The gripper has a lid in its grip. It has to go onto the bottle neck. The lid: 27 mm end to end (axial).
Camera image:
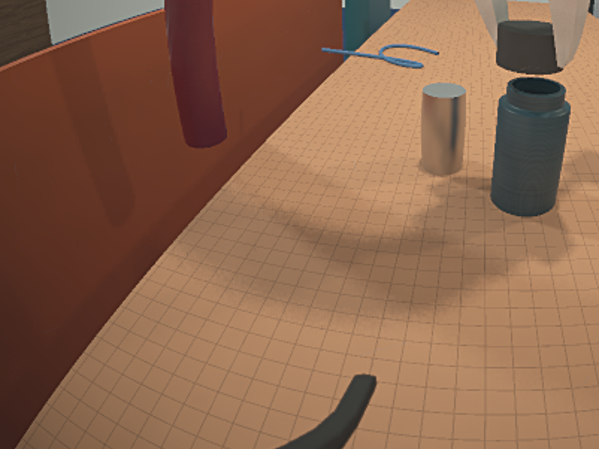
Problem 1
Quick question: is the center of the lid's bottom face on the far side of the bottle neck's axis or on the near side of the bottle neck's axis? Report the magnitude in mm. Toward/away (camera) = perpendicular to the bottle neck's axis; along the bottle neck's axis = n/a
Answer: Can't tell exactly from this view: probably between 2.0 mm to the near side and 12.0 mm to the far side. I'd look again from closer, or from another side.
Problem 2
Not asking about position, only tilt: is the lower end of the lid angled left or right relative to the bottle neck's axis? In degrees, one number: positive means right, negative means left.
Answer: 0.0
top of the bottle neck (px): [536, 85]
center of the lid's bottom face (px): [529, 64]
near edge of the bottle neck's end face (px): [535, 95]
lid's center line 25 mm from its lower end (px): [532, 29]
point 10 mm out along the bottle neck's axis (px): [538, 72]
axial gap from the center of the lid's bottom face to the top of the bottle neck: 14.7 mm
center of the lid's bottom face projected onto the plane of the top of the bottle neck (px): [528, 83]
